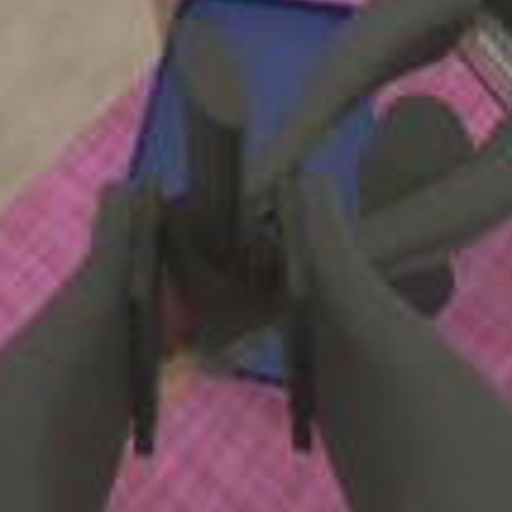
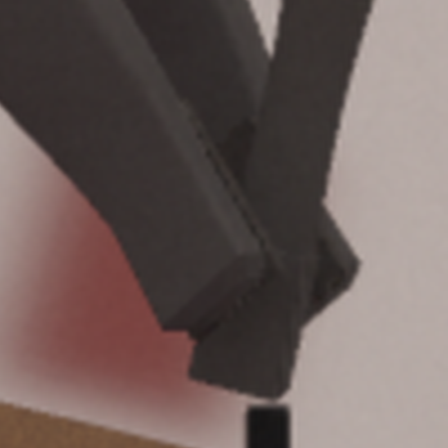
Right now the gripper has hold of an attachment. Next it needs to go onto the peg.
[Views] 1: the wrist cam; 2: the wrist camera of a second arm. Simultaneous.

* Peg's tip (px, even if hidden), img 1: (201, 270)
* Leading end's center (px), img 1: (219, 293)
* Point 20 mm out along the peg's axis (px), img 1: (220, 233)
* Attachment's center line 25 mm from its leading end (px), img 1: (215, 208)
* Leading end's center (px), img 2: (239, 384)
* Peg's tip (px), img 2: (268, 405)
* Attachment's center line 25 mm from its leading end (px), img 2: (280, 204)
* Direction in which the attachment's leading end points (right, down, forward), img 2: [-0.22, 0.97, -0.03]
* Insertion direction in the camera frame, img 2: [0.00, 1.00, -0.02]
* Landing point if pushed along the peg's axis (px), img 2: (239, 404)
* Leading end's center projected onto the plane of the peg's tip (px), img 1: (217, 297)
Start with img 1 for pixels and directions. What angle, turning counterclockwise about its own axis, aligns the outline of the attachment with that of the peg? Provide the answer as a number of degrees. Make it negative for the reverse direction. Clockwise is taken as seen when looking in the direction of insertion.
+9
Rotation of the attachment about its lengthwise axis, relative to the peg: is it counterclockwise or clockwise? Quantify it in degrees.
9° clockwise
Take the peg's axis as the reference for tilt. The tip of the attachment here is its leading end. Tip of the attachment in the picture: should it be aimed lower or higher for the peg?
higher
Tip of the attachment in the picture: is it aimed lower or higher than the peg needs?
lower
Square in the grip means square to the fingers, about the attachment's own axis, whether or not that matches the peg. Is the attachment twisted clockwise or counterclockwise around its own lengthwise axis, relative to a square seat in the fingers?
Counterclockwise
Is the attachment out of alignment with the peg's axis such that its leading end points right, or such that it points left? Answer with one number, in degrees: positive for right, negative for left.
+8
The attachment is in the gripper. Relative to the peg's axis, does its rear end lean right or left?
Left
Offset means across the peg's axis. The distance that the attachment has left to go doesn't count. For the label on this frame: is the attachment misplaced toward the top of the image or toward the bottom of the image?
Bottom
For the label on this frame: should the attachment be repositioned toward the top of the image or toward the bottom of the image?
Top
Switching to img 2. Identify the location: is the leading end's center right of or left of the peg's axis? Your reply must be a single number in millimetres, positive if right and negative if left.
-3.9
